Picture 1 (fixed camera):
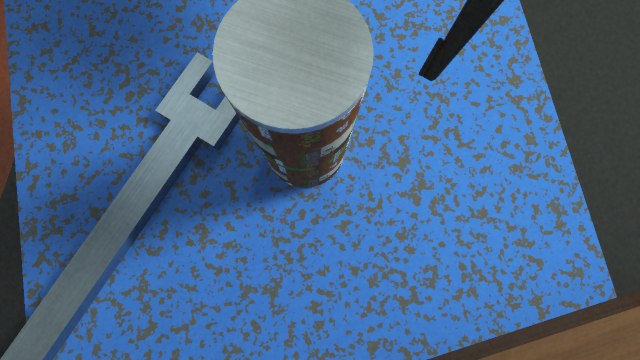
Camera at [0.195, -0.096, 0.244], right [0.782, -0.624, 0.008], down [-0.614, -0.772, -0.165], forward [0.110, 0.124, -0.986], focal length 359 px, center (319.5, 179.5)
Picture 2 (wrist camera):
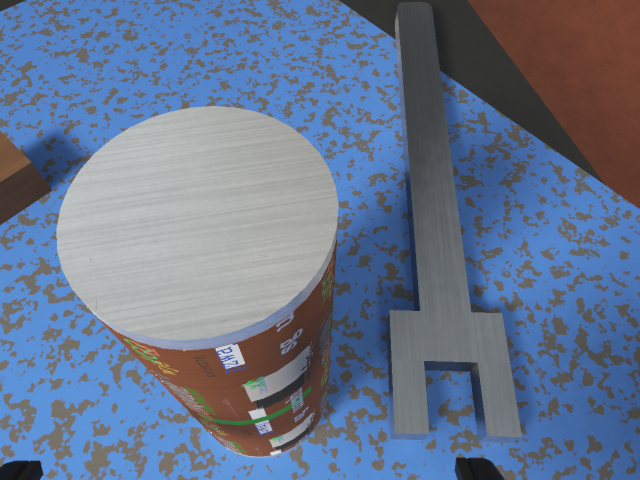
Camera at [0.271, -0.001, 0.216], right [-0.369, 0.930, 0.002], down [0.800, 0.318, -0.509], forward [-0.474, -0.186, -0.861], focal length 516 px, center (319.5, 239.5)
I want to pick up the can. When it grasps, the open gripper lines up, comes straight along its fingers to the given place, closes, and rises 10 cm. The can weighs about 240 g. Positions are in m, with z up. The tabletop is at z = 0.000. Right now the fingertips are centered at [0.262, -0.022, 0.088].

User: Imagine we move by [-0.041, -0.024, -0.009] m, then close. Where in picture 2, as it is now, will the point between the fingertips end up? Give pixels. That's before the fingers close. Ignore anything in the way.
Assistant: [238, 294]

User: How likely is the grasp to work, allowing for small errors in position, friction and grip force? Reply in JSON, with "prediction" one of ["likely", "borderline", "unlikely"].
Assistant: {"prediction": "likely"}

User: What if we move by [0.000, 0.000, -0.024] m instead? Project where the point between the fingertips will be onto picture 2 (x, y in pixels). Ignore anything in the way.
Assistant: [259, 477]

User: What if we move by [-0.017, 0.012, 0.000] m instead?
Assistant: [324, 414]
